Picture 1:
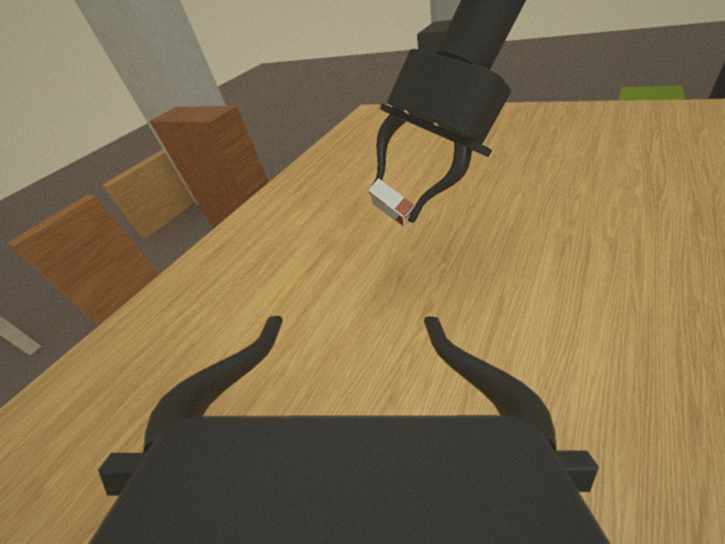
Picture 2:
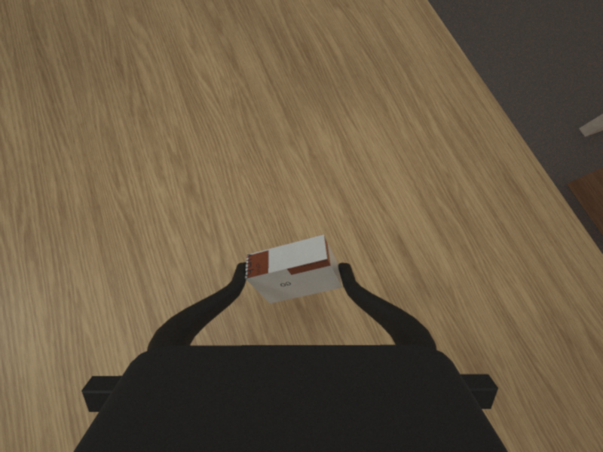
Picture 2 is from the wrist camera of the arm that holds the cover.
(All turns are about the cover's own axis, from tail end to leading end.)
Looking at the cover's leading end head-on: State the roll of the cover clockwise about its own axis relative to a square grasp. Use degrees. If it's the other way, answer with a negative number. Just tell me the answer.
+21
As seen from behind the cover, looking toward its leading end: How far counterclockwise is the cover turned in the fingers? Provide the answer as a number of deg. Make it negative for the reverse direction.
+21
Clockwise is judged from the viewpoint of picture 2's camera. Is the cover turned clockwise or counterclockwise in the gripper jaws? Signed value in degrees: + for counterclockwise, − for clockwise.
+21
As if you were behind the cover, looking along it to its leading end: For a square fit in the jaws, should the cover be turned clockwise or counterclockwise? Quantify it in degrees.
clockwise, 21°
